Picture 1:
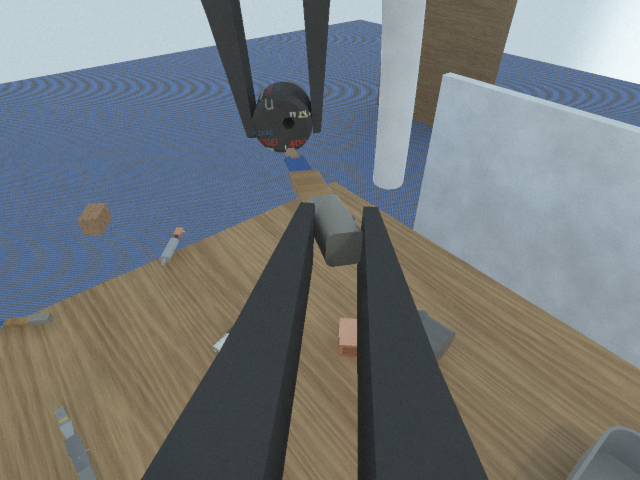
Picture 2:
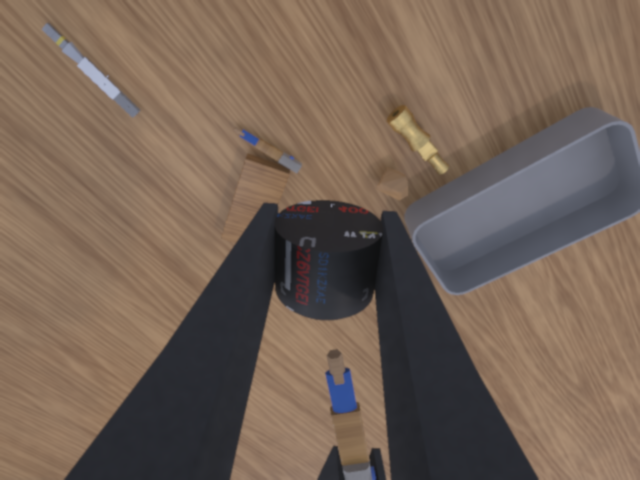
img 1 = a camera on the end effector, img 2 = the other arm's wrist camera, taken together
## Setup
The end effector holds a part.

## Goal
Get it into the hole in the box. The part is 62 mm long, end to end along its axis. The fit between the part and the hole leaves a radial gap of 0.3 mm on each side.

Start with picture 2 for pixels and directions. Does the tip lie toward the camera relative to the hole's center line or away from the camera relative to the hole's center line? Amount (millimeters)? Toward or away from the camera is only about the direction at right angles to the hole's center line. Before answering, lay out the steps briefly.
Picture 2: tip at (334, 354), hole at (334, 296)
Picture 1: tip at (291, 152), hole at (288, 123)
Let g be the gap along the axis, d the offset away from picture 2's camera, and s the offset to the right in picture 2
s ≈ 1.2 mm
In picture 2 it looks 15.3 mm out along the axis: 0.78 g - 0.62 d = 15.3
In picture 1 it looks 9.6 mm out along the axis: 0.34 g + 0.91 d - 0.23 s = 9.6
Solving: g = 21.8 mm, d = 2.7 mm
Final answer: 2.7 mm away

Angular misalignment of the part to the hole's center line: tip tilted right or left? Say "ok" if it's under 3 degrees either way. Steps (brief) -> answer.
Tip at (334, 354)
50 mm back along its center line: (357, 471)
If it were straight, that would be at (323, 462)
The difference has a component of 34.1 px right
At about 3.07 px/mm, that's 34.1 / 3.07 = 11.1 mm
Its tail end leans asin(11.1 / 50) = 13° that way, so its tip points left
Final answer: Left

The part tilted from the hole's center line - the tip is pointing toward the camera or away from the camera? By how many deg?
3 degrees away

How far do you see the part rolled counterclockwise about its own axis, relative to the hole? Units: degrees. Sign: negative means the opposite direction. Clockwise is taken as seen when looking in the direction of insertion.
-5

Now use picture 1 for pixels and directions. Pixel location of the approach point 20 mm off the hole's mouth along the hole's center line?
(286, 143)

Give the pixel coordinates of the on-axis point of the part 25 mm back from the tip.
(306, 181)

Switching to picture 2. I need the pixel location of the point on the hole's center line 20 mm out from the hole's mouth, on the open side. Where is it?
(329, 356)

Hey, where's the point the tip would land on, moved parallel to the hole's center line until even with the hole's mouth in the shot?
(340, 289)

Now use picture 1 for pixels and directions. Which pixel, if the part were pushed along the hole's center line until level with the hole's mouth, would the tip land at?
(292, 129)

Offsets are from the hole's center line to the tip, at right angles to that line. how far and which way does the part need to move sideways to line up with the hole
1.8 mm left

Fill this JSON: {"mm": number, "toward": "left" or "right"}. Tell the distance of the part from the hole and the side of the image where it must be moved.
{"mm": 1.8, "toward": "left"}
